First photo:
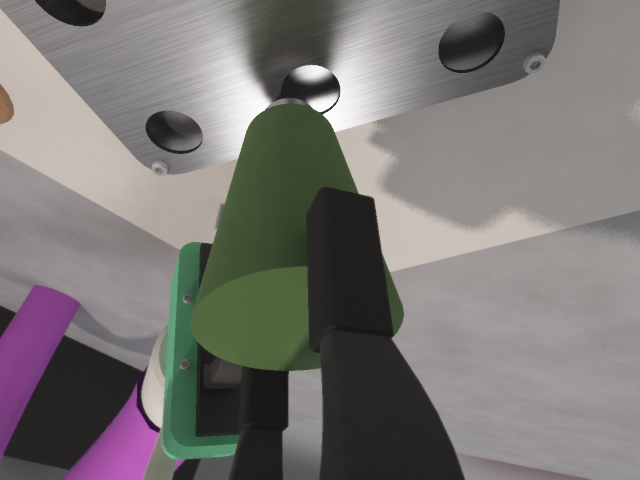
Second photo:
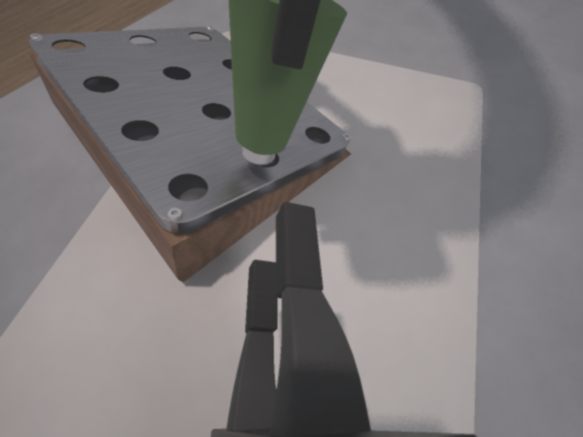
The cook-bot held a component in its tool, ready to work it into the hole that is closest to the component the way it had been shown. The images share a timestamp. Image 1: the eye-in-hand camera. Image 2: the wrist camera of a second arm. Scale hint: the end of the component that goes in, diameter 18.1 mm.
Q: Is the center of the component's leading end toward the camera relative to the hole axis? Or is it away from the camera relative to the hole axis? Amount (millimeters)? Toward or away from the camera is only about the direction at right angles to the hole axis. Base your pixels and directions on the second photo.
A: Toward, 8.0 mm
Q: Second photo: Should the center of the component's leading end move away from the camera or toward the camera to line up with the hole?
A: Away
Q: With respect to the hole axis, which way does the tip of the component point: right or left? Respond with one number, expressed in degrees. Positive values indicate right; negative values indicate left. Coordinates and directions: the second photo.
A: 0
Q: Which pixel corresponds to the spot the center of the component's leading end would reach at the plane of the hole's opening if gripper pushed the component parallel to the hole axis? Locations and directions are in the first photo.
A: x=289, y=107
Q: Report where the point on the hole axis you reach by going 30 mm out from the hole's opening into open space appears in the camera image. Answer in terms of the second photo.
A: x=273, y=110
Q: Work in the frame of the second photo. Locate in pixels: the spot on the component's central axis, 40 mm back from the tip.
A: x=272, y=79
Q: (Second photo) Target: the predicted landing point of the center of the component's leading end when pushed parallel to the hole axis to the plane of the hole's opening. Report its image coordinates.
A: x=256, y=164
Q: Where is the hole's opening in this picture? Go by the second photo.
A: x=264, y=156
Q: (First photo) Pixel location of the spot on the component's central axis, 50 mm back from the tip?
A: x=295, y=250
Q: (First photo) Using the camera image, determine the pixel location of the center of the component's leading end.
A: x=289, y=122
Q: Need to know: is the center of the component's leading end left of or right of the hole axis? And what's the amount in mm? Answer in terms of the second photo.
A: Left, 3.4 mm
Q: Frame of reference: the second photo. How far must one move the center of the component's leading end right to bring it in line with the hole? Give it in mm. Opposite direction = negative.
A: 3.4
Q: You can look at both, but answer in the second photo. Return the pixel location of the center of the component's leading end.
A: x=258, y=154
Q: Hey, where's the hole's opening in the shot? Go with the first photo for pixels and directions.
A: x=310, y=92
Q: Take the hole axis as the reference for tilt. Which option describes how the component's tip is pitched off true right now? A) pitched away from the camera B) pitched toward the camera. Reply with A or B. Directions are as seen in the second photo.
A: B
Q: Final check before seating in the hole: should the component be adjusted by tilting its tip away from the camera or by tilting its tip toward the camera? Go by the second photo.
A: It should be adjusted by tilting its tip 4° away from the camera.
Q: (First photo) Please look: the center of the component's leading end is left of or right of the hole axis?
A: Left
